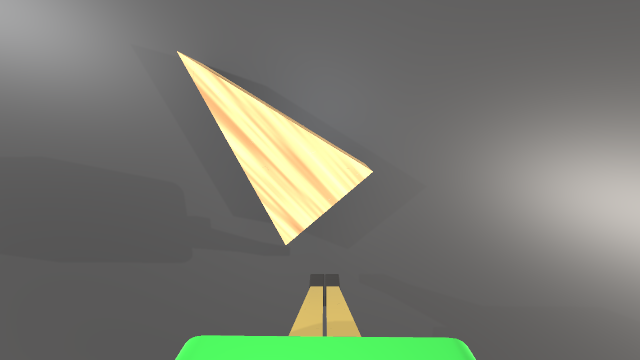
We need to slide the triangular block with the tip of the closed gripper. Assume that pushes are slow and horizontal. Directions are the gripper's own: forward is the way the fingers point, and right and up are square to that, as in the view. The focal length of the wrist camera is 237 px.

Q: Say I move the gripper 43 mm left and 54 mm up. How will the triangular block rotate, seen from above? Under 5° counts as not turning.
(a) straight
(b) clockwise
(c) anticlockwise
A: b

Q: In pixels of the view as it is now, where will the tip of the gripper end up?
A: (255, 201)

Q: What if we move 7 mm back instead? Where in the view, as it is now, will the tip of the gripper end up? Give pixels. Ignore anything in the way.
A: (324, 285)

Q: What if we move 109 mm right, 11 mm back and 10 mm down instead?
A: (498, 305)

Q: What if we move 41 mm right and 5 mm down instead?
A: (386, 284)
